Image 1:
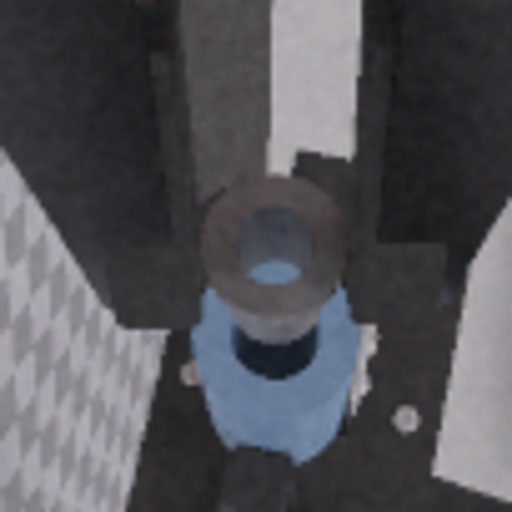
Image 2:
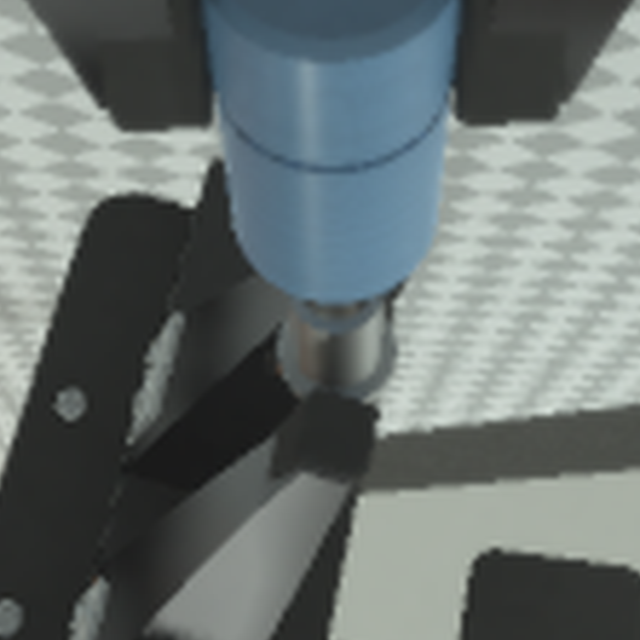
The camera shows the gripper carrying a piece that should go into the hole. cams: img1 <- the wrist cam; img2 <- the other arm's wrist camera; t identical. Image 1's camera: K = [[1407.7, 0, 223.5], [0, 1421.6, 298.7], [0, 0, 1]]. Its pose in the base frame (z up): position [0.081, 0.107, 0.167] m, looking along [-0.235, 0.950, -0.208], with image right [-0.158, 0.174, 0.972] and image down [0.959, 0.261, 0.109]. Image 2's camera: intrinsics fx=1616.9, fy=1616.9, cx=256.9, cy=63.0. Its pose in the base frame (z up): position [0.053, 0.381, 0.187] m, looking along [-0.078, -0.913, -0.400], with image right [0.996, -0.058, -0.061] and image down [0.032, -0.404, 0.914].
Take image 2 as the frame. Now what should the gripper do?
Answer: It's lined up and straight, so push it straight in.
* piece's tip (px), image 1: (275, 295)
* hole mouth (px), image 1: (275, 335)
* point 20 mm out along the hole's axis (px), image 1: (274, 287)
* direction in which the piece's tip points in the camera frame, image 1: [0.04, 0.24, 0.97]
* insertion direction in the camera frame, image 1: [0.04, 0.24, 0.97]
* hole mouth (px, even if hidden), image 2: (334, 207)
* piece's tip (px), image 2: (336, 288)
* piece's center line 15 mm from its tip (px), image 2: (337, 348)
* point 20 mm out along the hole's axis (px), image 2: (336, 300)
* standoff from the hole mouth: 16.9 mm
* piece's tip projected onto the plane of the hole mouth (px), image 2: (334, 208)
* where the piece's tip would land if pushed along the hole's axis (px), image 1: (276, 335)

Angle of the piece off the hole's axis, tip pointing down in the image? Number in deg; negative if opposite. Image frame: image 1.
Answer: 0
